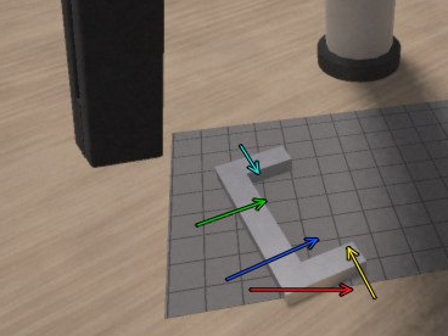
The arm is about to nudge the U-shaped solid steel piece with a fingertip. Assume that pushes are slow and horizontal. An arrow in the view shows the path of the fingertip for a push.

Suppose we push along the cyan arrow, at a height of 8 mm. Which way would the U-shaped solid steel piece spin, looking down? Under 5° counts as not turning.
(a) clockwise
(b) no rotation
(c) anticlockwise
b
